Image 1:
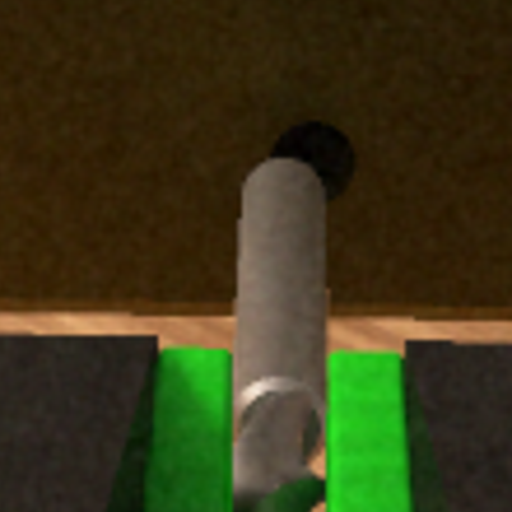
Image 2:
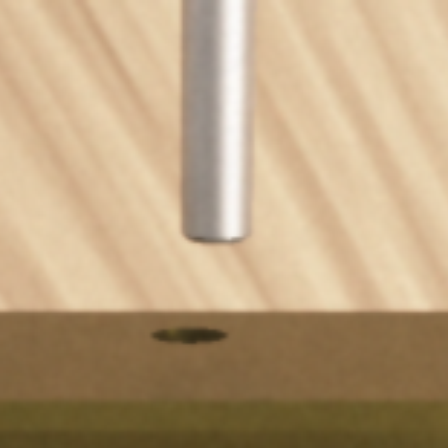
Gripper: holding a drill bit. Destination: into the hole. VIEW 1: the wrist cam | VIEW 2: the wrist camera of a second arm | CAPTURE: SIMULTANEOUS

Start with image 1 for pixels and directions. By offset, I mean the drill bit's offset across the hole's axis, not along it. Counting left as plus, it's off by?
1 mm
